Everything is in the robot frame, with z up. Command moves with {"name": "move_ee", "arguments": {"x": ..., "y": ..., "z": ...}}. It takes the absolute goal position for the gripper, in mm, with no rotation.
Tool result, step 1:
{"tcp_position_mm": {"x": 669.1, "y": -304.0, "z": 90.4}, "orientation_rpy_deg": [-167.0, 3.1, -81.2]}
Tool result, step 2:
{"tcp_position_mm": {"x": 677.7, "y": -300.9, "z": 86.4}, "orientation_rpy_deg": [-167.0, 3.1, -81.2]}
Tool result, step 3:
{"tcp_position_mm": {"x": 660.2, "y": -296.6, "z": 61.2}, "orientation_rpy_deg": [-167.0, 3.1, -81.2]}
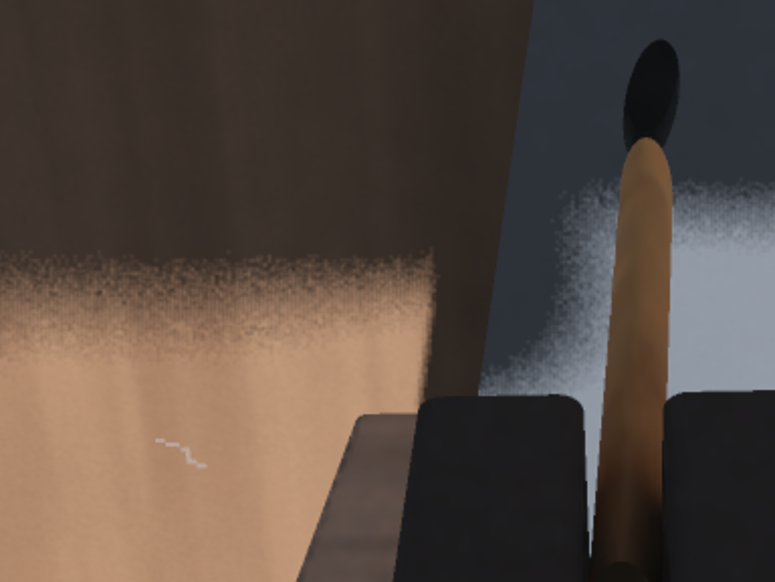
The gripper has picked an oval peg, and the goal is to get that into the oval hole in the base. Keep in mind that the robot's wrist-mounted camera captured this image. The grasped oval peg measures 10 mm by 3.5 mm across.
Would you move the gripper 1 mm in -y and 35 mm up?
{"name": "move_ee", "arguments": {"x": 660.2, "y": -297.6, "z": 96.2}}

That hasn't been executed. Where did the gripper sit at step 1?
{"x": 669.1, "y": -304.0, "z": 90.4}
